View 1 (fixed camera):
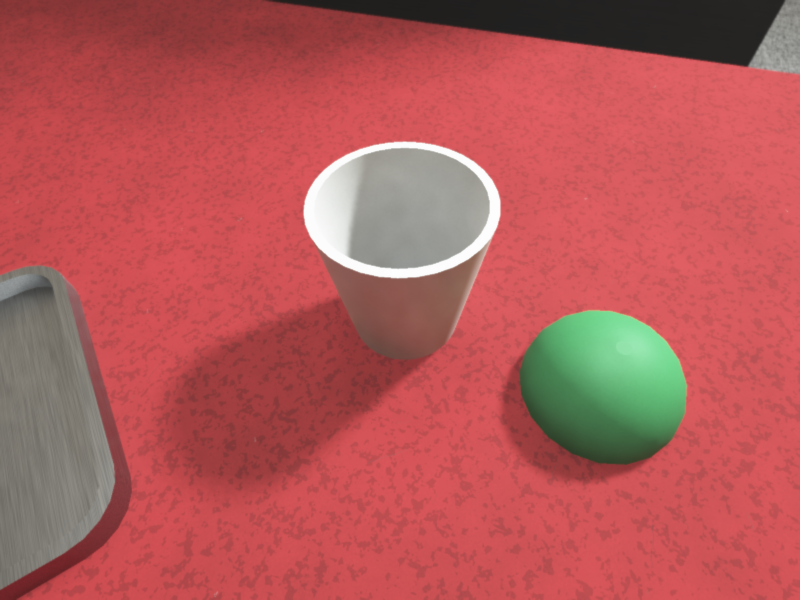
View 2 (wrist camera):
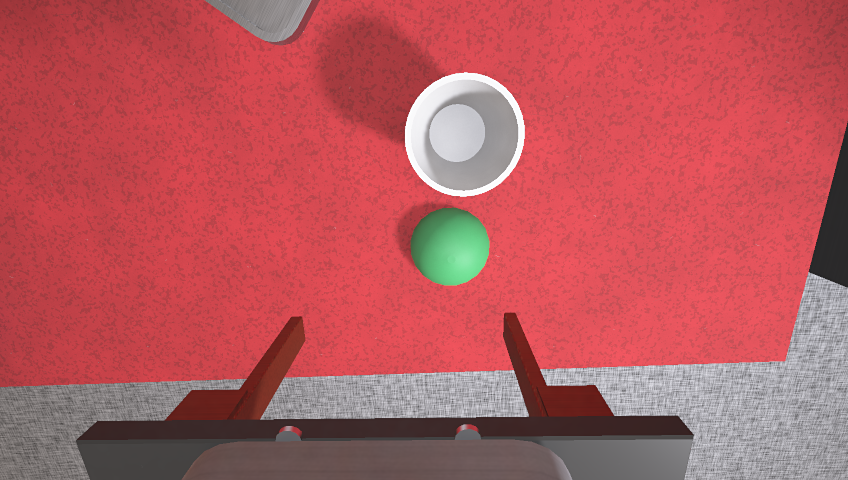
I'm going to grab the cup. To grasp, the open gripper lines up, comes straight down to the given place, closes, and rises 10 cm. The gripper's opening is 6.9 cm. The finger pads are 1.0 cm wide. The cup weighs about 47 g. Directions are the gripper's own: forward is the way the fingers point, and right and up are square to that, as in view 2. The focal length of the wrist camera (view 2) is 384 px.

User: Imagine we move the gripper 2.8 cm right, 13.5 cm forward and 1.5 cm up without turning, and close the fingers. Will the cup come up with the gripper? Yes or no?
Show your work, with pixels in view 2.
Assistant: Open fingertips: (406, 204) and (510, 201)
Their height above the table: 5.3 cm
Way in: clear.
Between the pads: nothing. They close 0.3 cm to the side of it.
Answer: No

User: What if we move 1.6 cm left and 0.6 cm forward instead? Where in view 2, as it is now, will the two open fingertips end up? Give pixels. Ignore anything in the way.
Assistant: (265, 320) and (455, 317)

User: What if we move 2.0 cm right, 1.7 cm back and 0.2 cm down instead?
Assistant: (352, 361) and (579, 358)
